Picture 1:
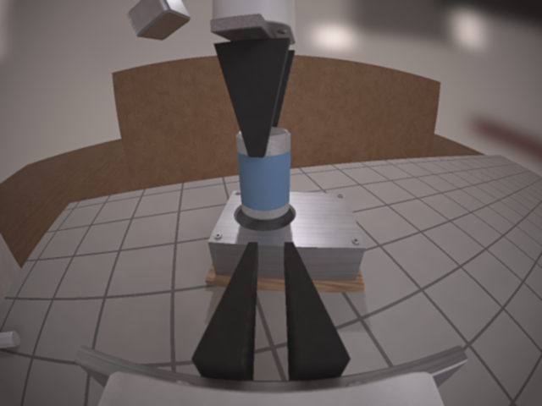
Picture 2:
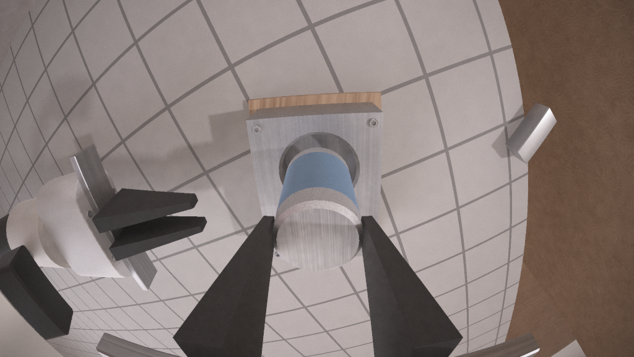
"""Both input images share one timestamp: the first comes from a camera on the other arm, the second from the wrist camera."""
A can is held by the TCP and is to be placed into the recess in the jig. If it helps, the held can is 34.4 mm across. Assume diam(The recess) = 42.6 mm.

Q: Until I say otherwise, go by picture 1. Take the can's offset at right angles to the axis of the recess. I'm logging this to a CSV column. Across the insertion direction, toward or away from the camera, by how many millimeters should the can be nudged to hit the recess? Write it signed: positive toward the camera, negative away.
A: -1.0
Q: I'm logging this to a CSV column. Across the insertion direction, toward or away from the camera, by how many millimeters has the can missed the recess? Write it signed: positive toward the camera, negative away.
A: 1.0
